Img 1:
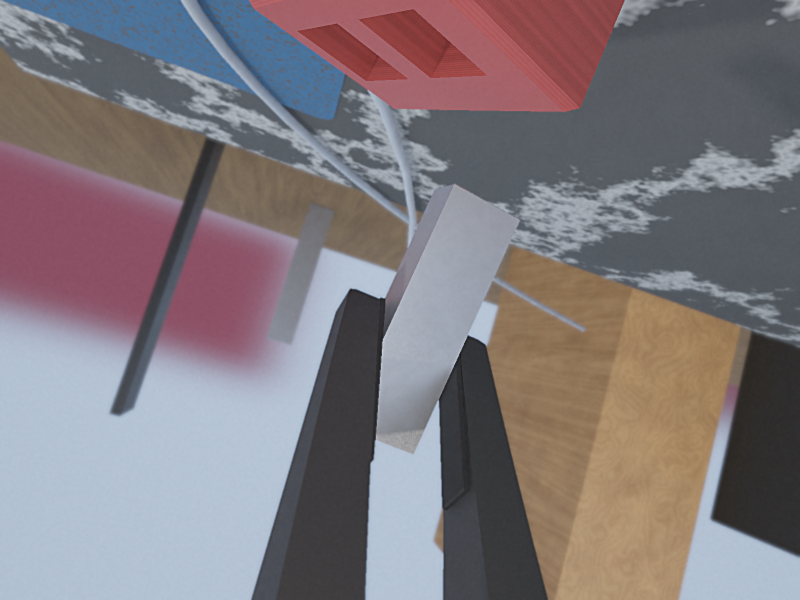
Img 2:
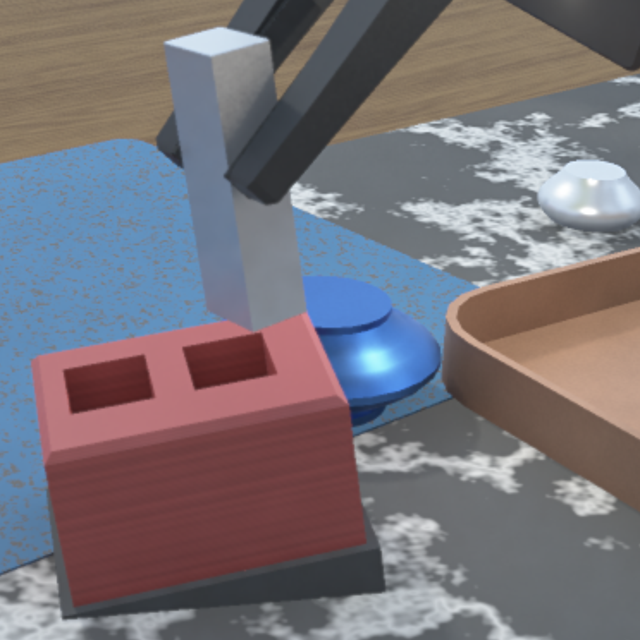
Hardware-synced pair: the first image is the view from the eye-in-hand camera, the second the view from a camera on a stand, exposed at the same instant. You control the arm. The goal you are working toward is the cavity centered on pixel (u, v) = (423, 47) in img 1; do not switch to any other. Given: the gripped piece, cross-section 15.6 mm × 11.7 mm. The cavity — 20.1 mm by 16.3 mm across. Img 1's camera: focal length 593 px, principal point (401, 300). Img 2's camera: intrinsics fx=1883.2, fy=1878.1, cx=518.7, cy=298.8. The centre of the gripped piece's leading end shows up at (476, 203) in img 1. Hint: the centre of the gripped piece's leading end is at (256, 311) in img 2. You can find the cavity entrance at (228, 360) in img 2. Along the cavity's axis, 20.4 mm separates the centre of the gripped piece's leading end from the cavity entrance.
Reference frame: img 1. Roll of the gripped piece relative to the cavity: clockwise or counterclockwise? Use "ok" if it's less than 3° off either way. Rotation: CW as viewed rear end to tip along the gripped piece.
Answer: counterclockwise
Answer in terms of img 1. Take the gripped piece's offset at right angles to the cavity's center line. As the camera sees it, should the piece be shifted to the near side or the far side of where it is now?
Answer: the near side
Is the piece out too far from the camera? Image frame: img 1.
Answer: Yes
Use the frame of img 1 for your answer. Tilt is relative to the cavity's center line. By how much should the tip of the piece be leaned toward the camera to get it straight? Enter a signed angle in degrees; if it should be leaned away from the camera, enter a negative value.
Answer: 2°
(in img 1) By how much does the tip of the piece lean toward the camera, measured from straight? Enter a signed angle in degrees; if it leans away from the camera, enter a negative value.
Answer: -2°
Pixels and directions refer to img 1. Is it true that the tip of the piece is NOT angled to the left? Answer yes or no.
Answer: yes
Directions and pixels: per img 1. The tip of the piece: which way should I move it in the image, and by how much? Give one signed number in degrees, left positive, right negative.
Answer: 2°
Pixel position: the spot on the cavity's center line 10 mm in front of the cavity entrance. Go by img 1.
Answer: (402, 97)
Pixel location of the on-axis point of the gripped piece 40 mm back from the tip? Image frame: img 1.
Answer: (395, 381)
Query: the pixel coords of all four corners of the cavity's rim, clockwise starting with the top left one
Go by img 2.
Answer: (181, 347), (261, 332), (278, 374), (194, 390)
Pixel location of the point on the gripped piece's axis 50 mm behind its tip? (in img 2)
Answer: (216, 48)
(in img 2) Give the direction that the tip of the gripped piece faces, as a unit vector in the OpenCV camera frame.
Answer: [0.08, 0.92, 0.39]
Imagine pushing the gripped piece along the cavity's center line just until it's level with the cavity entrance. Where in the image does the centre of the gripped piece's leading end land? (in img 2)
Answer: (271, 409)
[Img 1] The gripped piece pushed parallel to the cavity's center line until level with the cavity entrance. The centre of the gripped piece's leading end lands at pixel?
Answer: (514, 112)
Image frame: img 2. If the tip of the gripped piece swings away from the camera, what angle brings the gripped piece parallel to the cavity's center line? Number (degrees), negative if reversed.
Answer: +3
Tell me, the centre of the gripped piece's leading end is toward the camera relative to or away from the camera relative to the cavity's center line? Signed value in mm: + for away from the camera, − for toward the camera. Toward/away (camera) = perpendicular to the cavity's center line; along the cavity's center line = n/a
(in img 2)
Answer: -23.2
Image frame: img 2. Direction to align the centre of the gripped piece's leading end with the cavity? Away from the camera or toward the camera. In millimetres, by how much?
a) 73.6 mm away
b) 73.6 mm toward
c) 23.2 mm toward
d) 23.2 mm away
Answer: d
